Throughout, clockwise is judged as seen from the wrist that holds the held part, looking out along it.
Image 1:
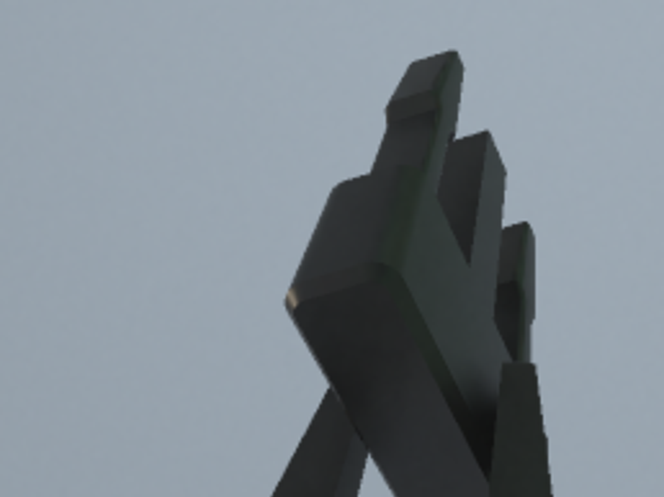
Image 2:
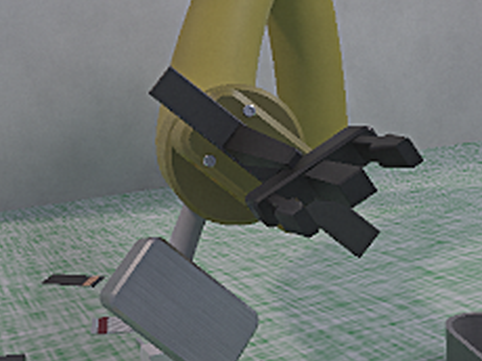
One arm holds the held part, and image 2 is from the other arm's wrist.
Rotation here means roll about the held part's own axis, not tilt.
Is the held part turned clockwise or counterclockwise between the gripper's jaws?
Counterclockwise
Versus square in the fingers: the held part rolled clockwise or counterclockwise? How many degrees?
Counterclockwise, 18°
